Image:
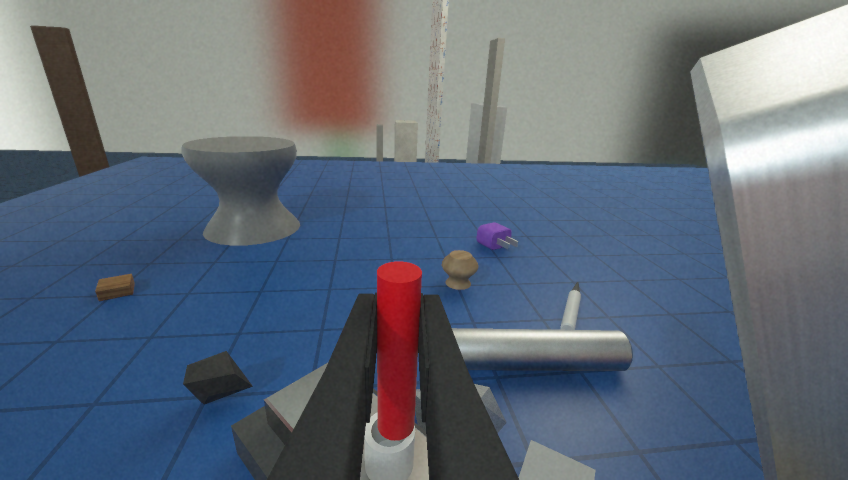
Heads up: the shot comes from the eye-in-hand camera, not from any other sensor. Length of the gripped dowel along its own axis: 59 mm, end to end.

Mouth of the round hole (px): [389, 429]
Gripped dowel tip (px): [395, 424]
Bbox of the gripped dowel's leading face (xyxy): [377, 409, 414, 440]
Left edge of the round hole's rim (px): [371, 430]
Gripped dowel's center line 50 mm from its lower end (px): [398, 298]
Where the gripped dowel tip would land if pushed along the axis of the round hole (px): [395, 431]
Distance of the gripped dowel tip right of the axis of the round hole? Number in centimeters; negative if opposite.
0.20
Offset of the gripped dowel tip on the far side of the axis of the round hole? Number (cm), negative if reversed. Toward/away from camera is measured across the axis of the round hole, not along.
-0.05
